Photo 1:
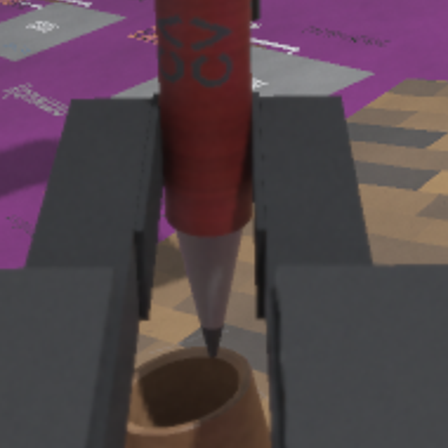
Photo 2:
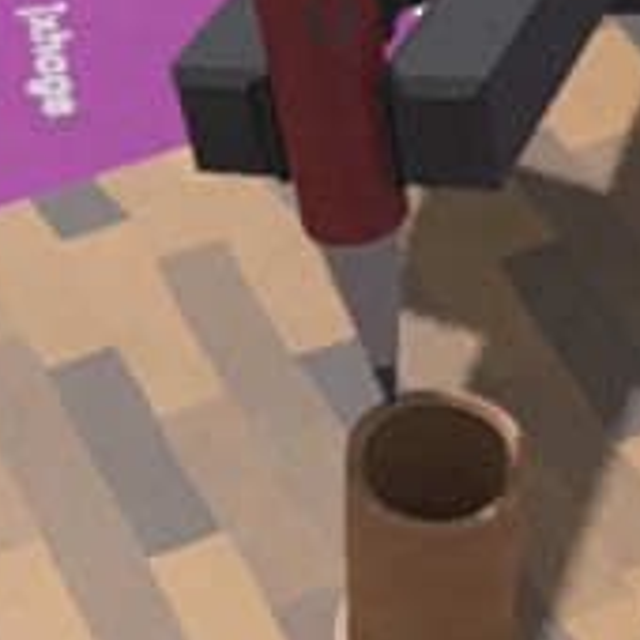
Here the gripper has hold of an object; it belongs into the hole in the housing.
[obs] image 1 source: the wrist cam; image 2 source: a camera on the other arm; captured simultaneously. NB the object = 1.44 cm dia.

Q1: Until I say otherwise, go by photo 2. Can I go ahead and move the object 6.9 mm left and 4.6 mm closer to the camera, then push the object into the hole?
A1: Not yet. That move goes the wrong way. Tilt the object's back end 10 degrees right and 11 degrees closer to the camera, pivoting on its bottom. Move the object 6.9 mm right and 4.6 mm closer to the camera. Then guide it straight in.
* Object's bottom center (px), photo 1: (212, 355)
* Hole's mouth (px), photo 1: (179, 386)
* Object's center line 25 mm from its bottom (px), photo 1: (209, 236)
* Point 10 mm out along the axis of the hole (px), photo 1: (165, 340)
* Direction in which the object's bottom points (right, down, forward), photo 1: [0.02, 0.88, 0.48]
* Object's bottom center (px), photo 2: (391, 401)
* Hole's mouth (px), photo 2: (437, 457)
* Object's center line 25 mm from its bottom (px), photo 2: (361, 247)
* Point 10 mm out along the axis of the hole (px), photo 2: (439, 409)
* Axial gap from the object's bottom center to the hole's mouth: 6.4 mm
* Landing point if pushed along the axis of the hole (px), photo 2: (390, 431)
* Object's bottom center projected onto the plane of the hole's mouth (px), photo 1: (221, 384)
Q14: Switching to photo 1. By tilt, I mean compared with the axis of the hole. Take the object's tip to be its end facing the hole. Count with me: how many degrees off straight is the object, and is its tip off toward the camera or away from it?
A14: 10 degrees, away from the camera.
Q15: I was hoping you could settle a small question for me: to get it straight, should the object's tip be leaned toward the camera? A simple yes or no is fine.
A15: Yes
